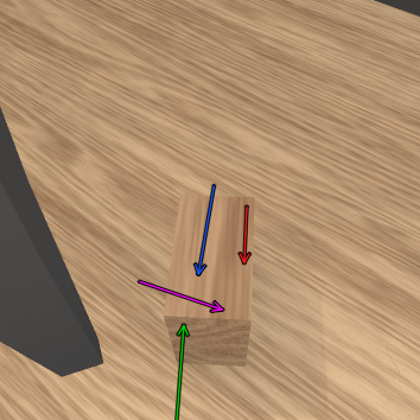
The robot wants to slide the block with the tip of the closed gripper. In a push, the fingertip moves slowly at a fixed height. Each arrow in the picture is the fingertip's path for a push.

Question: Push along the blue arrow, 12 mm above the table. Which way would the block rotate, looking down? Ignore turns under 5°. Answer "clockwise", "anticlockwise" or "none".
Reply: anticlockwise
